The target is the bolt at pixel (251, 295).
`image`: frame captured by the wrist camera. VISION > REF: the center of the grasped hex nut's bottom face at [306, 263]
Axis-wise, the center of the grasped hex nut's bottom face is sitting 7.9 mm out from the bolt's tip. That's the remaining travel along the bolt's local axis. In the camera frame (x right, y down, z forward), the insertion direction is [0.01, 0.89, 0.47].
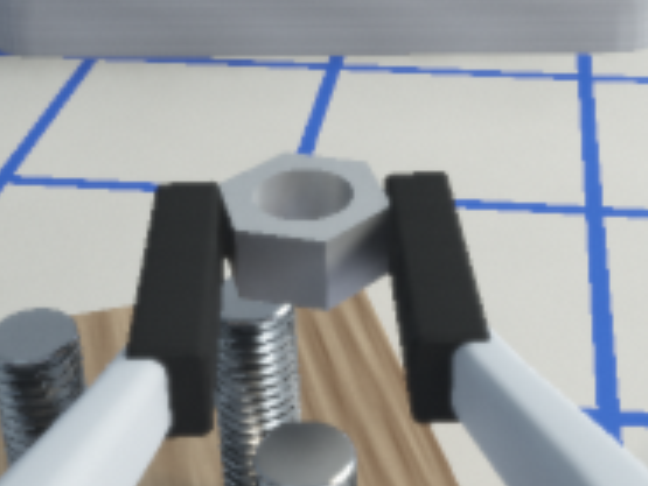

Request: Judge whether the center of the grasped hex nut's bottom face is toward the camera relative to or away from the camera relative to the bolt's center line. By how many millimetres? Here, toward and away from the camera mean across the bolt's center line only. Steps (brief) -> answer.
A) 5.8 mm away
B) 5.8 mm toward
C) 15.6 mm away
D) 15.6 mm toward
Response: Lower end at [306, 263], bolt at [251, 295]
Gap along the axis ≈ 7.9 mm
Pushed straight on, it lands at [308, 323]
Its miss has a component of 31.4 px toward the camera
Scale that way ≈ 5.38 px/mm
Offset = 31.4 / 5.38 = 5.8 mm
So: B
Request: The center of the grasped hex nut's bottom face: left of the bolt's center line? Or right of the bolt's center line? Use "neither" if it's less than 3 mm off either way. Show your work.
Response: Lower end at [306, 263], bolt at [251, 295]
Gap along the axis ≈ 7.9 mm
Pushed straight on, it lands at [308, 323]
Its miss has a component of 56.3 px right
Scale that way ≈ 9.09 px/mm
Offset = 56.3 / 9.09 = 6.2 mm
So: right
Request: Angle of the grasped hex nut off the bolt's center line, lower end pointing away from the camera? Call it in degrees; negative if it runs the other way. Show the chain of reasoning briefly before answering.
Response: If it were straight, the grasped hex nut would be seen about 56° from end-on
It's seen about 56° from end-on
Its top leans 56 - 56 = 0°
So: 0
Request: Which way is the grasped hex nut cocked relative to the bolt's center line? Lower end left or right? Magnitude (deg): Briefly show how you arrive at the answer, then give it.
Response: Lower end at [306, 263]
10 mm back along its center line: [303, 181]
If it were straight, that would be at [303, 181]
The difference has a component of 0.0 px right
At about 9.82 px/mm, that's 0.0 / 9.82 = 0.0 mm
Its top leans asin(0.0 / 10) = 0° that way
So: 0 degrees
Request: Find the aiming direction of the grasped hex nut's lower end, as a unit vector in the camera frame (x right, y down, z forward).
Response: [0.01, 0.89, 0.47]
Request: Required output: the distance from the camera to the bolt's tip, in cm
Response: 14.4 cm
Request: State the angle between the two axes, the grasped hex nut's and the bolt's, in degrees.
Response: 0 degrees
